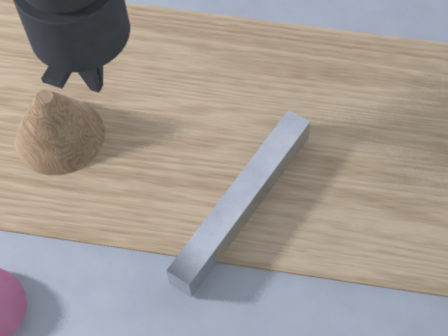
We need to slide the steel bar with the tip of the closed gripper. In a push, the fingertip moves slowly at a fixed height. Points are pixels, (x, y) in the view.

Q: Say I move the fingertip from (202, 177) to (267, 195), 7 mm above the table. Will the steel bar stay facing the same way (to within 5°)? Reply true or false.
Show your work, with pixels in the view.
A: In the view, it goes mostly right.
The center of mass is at (242, 200).
The push's line passes above the center of mass.
Pushing right, above the center of mass, turns it clockwise.
Answer: false
